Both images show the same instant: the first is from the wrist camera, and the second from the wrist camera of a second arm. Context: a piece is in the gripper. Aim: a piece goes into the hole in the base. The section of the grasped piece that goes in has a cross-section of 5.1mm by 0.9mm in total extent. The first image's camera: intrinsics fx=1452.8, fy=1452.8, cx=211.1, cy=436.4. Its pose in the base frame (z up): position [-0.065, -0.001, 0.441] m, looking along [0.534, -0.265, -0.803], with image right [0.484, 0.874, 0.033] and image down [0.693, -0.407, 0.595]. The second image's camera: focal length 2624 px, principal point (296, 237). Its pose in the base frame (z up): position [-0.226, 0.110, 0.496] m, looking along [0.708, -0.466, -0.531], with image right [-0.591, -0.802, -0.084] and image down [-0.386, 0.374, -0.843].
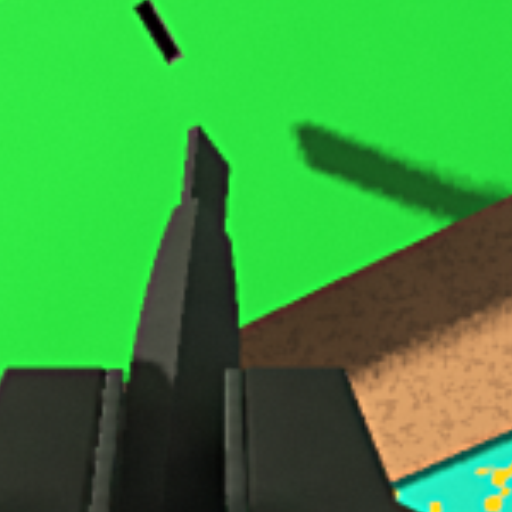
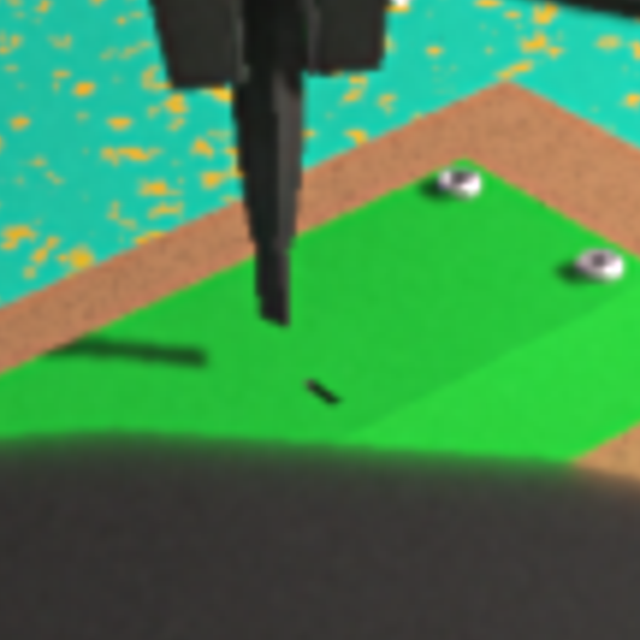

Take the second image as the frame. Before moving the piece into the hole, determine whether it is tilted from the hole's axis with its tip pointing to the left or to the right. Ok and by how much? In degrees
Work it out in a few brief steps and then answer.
Tip at (273, 322)
30 mm back along its center line: (267, 65)
If it were straight, that would be at (248, 92)
The difference has a component of 20.6 px to the right
At about 9.15 px/mm, that's 20.6 / 9.15 = 2.3 mm
Its tail end leans asin(2.3 / 30) = 4° that way, so its tip points to the left
Final answer: 4° left
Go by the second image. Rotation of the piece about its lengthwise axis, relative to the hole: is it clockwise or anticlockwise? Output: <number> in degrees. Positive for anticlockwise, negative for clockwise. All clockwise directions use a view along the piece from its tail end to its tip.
2
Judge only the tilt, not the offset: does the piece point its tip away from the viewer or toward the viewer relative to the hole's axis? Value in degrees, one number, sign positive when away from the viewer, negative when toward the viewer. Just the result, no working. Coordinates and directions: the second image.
-15
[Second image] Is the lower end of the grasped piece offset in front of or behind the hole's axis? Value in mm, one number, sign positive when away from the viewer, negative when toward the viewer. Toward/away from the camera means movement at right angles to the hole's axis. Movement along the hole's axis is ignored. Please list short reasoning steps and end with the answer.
The second image: tip at (273, 322), hole at (321, 392)
The first image: tip at (209, 146), hole at (158, 31)
Let g be the gap along the axis, d the offset away from the second image's camera, and s the offset to the right in the second image
s ≈ -4.6 mm
In the second image it looks 8.5 mm out along the axis: 0.81 g + 0.58 d + 0.01 s = 8.5
In the first image it looks 9.2 mm out along the axis: 0.36 g + 0.93 d - 0.06 s = 9.2
Solving: g = 5.1 mm, d = 7.6 mm
Final answer: 7.6
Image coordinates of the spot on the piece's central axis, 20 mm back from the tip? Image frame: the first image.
(193, 320)
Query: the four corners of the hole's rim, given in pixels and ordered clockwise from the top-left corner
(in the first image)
(136, 7), (148, 0), (181, 55), (168, 62)
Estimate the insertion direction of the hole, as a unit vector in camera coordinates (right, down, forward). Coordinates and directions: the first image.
[-0.03, -0.59, 0.80]
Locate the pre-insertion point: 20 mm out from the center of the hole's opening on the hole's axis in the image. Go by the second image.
(307, 242)
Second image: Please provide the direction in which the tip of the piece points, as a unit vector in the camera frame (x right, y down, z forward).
[0.02, 0.96, 0.29]
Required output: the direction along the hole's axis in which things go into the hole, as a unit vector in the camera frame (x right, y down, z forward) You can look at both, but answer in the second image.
[0.08, 0.84, 0.53]
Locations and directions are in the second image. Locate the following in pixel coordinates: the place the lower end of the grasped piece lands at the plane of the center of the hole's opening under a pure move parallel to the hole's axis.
(277, 357)
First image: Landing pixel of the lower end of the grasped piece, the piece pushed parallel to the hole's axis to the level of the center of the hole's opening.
(207, 121)
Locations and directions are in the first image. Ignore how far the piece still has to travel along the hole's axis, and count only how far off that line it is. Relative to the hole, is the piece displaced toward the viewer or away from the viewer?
Away from the viewer
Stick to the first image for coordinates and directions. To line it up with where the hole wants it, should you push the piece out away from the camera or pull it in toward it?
Pull in
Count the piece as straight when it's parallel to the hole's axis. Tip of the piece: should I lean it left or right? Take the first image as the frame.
Left.
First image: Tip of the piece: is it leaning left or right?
Right.
